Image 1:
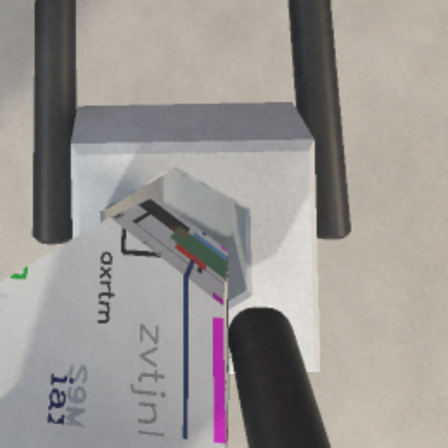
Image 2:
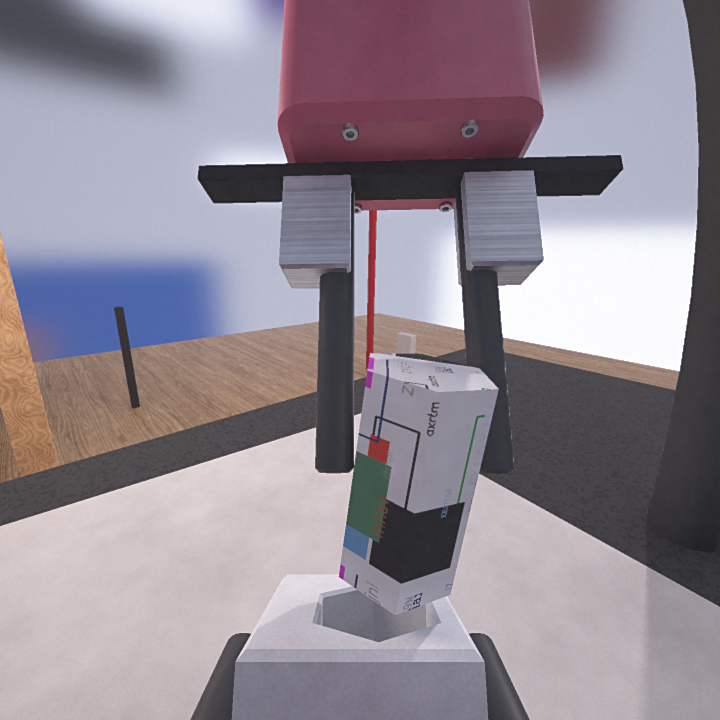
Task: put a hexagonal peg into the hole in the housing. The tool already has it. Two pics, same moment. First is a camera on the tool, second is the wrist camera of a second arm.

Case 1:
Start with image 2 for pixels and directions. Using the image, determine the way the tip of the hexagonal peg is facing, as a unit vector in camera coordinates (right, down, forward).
[-0.13, 0.96, 0.25]

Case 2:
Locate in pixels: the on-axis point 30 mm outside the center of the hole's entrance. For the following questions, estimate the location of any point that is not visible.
(374, 496)

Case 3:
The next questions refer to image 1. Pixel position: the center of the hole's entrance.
(175, 253)

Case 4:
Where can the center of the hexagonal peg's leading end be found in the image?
(153, 295)

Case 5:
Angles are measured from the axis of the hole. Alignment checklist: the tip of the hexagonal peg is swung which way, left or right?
right

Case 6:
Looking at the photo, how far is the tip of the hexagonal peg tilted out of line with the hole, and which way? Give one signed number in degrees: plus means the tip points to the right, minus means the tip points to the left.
6°

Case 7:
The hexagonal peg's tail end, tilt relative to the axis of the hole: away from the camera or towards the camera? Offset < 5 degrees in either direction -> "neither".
Towards

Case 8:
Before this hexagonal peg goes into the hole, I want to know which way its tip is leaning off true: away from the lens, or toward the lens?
Away from the lens

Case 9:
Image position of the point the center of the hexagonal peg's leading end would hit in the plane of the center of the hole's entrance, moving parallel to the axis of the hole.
(151, 257)

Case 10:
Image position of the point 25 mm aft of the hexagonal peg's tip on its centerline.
(137, 321)

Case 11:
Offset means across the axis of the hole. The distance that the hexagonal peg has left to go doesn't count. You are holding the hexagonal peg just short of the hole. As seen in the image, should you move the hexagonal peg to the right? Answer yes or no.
Yes

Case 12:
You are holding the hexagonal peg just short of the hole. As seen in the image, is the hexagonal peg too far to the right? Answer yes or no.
No

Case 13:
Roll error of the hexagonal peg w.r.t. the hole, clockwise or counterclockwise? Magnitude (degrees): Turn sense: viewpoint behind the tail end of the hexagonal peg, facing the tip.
2 degrees clockwise

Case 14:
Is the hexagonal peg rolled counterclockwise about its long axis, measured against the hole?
No

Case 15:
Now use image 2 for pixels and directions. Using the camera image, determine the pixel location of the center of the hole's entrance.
(375, 606)

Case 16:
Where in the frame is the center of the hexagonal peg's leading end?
(393, 560)

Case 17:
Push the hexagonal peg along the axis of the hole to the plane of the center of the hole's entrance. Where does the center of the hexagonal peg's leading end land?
(394, 605)

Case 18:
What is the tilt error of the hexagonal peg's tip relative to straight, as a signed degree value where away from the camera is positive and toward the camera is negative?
+27°

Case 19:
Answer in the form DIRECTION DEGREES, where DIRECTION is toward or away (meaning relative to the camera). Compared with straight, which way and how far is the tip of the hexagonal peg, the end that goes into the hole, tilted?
away 27
